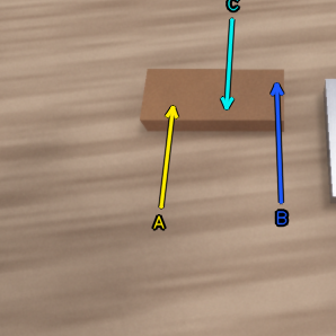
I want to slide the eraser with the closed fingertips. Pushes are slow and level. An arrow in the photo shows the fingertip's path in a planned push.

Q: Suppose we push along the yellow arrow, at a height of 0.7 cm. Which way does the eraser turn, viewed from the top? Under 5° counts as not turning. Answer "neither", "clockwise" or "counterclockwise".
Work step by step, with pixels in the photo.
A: The push goes from [161, 206] to [172, 107].
In the photo, it goes mostly up.
The center of mass is at [215, 100].
The push's line passes left of the center of mass.
Pushing up, left of the center of mass, turns it clockwise.
Answer: clockwise
